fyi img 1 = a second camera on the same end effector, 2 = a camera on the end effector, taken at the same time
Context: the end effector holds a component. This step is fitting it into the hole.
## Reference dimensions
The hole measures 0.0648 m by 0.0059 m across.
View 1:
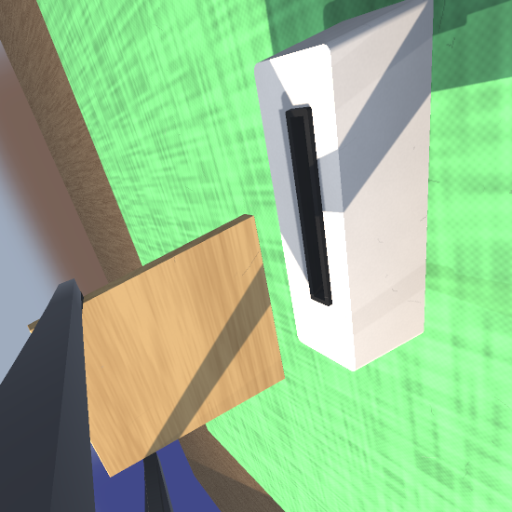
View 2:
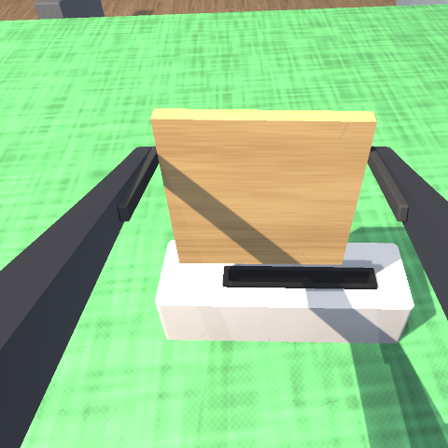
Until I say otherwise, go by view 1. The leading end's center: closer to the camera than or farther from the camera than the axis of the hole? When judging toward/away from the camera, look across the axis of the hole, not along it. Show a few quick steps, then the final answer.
View 1: leading end at (267, 303), hole at (309, 218)
View 2: leading end at (260, 258), hole at (299, 276)
Let g be the gap along the axis, d the offset away from view 1's camera, and s the offset downward in view 1
s ≈ 19.0 mm
In view 1 it looks 21.9 mm out along the axis: 0.83 g + 0.56 d - 0.04 s = 21.9
In view 2 it looks -15.7 mm across the axis (right is positive): -0.63 d - 0.77 s = -15.7
Solving: g = 26.2 mm, d = 1.7 mm
So: farther
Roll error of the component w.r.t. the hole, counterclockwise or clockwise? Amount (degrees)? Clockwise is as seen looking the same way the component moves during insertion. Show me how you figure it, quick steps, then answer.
Across its leading end, its midline runs from (249, 214) to (281, 375)
Matched to the hole, that would run from (250, 214) to (280, 374)
So it's rolled about 1° counterclockwise
So: 1° counterclockwise
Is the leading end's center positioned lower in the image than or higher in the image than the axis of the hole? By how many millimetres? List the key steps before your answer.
Leading end at (267, 303), hole at (309, 218)
Gap along the axis ≈ 26.4 mm
Pushed straight in, it lands at (332, 268)
Its miss has a component of 55.5 px down in the image
Scale that way ≈ 2.92 px/mm
Offset = 55.5 / 2.92 = 19.0 mm
So: 19.0 mm lower
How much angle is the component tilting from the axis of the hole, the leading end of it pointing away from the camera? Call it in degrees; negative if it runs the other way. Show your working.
If it were straight, the component would be seen about 64° from end-on
It's seen about 62° from end-on
Its rear end leans 64 - 62 = 2° closer to the camera, so its leading end points farther from the camera
So: 2
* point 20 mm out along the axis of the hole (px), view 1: (259, 244)
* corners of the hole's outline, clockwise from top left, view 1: (289, 117), (303, 116), (325, 301), (313, 296)
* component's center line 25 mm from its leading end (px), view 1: (204, 338)
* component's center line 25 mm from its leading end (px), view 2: (261, 220)
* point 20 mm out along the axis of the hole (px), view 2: (301, 250)
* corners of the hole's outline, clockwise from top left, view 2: (227, 269), (370, 271), (372, 283), (226, 281)
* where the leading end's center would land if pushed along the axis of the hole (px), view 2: (260, 294)
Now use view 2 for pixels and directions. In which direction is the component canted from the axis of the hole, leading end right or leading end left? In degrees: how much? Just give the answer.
1° left
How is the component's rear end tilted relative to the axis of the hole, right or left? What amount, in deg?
1° right
